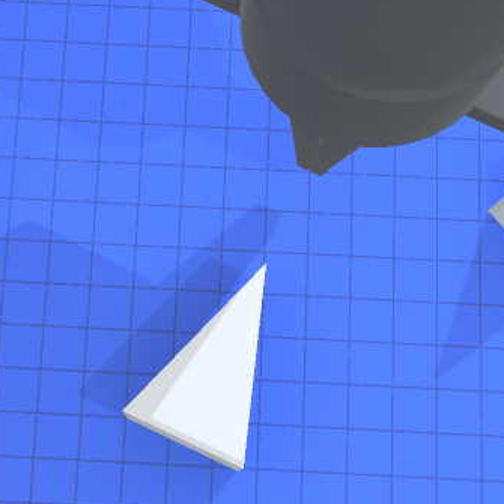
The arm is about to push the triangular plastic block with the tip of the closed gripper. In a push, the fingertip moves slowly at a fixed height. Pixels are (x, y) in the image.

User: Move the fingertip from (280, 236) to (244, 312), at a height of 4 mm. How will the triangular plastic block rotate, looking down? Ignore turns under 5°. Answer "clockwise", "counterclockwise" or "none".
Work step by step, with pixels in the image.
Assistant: In the image, it goes mostly down.
The center of mass is at (209, 384). Projected to the push's height, it's at (208, 388).
The push's line passes through the center of mass.
Pushing down, through the center of mass, slides it with almost no turn.
Answer: none
